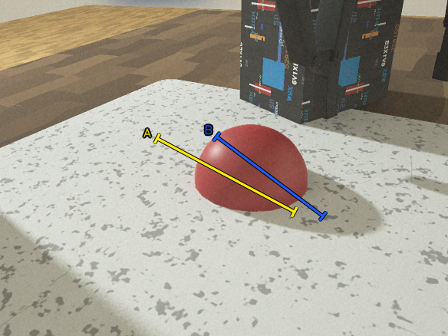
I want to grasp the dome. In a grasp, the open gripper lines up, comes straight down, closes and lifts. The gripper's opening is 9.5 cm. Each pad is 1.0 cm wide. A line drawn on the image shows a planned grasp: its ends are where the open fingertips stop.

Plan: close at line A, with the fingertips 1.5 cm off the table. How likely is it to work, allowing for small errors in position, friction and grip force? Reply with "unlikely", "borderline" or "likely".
unlikely
